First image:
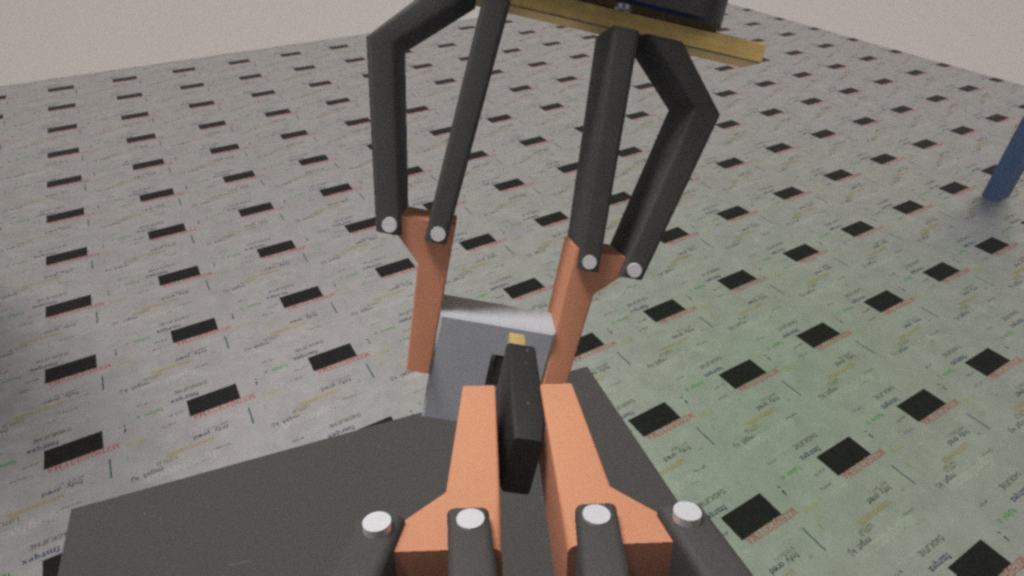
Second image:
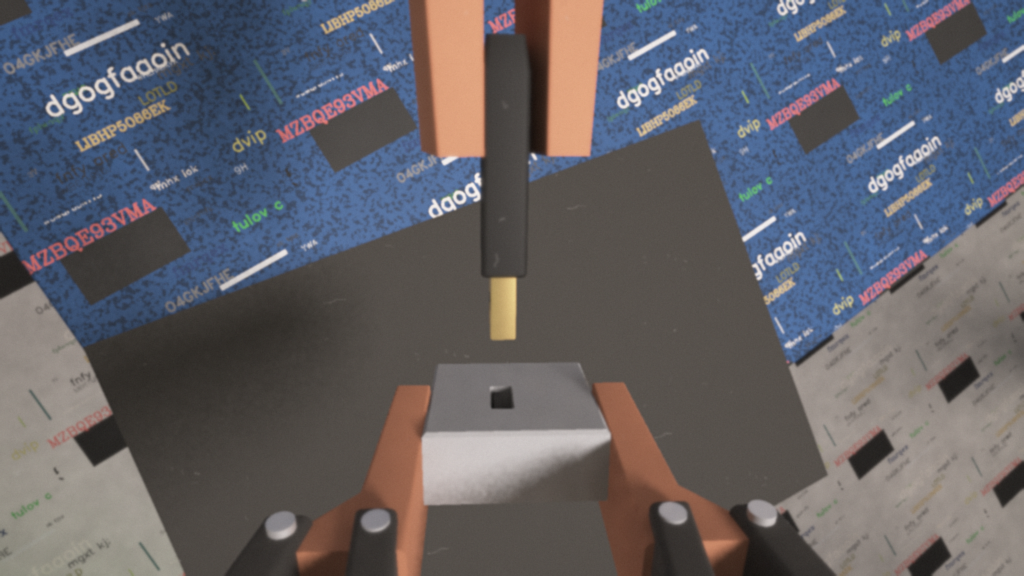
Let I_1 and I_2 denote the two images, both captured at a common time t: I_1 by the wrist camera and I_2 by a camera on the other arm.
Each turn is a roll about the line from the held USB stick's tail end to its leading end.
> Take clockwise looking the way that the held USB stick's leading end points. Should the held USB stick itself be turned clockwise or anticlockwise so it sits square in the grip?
anticlockwise
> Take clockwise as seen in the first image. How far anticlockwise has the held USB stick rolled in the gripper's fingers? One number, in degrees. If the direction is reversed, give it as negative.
-12
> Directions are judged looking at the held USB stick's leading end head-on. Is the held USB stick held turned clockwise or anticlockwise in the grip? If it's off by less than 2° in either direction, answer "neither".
anticlockwise
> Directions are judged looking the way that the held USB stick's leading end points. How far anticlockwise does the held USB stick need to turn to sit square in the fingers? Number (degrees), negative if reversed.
12
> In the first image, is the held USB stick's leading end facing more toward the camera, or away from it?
away
